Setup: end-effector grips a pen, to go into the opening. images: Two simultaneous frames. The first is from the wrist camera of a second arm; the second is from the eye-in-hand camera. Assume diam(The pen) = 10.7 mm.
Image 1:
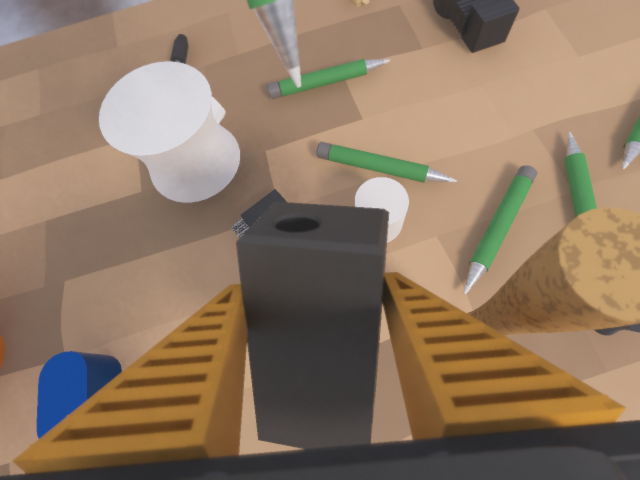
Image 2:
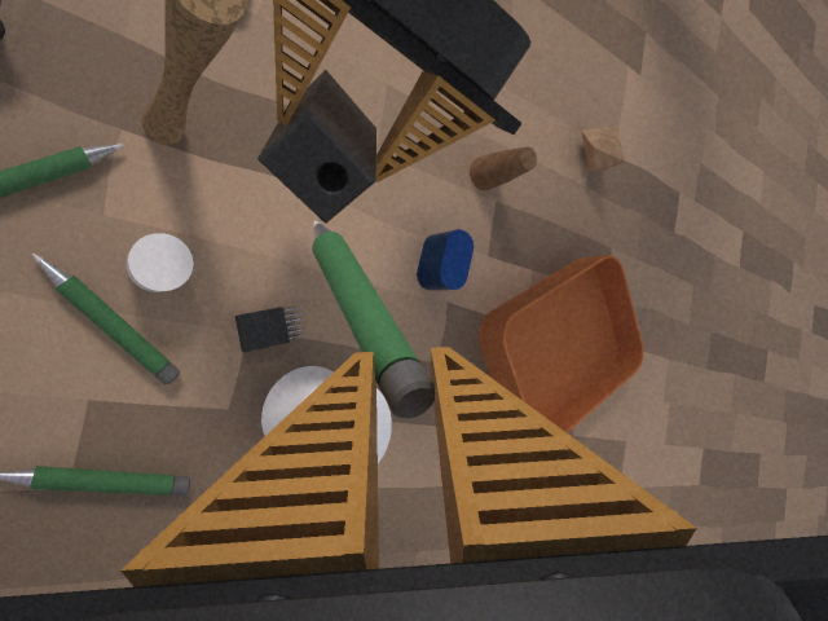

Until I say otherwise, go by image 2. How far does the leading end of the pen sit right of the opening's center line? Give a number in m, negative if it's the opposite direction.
-0.0026
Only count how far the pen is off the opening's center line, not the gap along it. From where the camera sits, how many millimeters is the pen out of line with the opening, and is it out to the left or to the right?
2.6 mm, to the left
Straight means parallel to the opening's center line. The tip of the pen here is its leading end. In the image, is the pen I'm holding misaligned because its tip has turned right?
No
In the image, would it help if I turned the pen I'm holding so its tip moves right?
Yes
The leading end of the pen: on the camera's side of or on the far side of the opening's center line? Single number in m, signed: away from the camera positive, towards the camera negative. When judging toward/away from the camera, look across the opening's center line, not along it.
0.0031
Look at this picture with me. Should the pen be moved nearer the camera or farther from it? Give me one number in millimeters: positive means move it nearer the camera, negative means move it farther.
+3.1 mm
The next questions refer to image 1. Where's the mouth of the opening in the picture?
[297, 222]
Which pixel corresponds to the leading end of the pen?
[298, 86]
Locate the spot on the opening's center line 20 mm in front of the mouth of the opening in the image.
[294, 147]
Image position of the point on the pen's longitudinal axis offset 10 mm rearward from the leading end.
[285, 42]
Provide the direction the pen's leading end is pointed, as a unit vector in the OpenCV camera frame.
[0.27, 0.77, 0.58]
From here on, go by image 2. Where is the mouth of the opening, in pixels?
[332, 178]
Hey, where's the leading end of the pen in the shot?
[315, 222]
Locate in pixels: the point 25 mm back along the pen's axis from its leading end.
[334, 256]
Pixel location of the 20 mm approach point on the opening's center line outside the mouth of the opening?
[327, 199]
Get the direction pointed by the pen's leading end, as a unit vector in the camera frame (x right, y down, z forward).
[-0.39, -0.56, 0.73]
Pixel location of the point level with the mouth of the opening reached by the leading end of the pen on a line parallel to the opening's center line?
[324, 183]
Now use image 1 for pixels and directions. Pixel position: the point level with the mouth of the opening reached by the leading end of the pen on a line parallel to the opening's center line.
[302, 217]
